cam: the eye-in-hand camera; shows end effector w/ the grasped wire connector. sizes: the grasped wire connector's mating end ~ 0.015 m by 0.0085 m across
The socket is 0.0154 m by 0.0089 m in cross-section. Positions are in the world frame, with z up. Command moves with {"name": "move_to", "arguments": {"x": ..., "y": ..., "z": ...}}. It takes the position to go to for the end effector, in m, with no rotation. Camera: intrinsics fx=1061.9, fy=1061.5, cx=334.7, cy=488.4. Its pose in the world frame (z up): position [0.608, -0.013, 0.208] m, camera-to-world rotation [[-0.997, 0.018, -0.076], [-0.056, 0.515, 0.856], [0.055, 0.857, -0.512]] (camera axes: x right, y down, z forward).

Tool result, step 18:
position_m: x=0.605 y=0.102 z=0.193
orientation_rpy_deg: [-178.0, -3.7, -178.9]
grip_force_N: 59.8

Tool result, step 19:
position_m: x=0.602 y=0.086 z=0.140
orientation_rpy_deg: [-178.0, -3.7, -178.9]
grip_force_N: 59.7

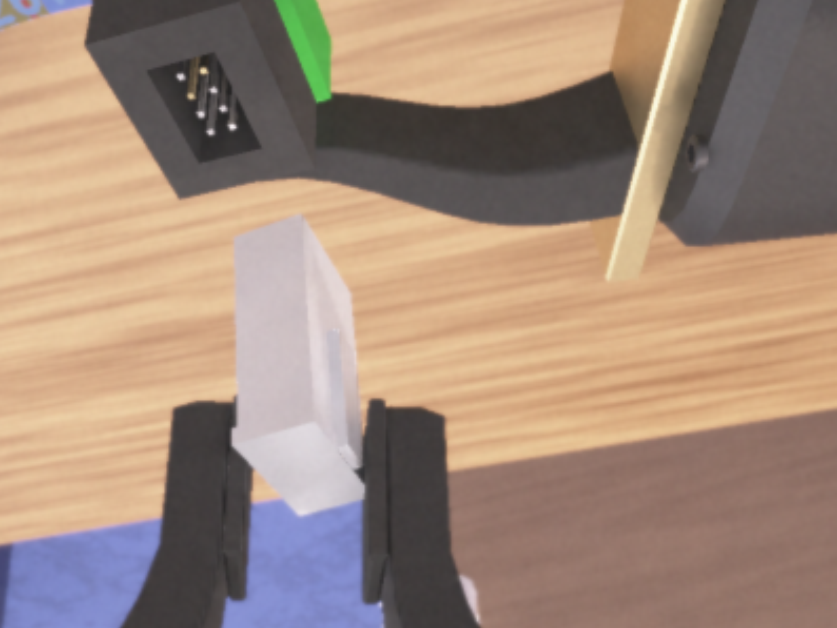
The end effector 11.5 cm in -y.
{"name": "move_to", "arguments": {"x": 0.602, "y": -0.029, "z": 0.140}}

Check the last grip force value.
59.7 N
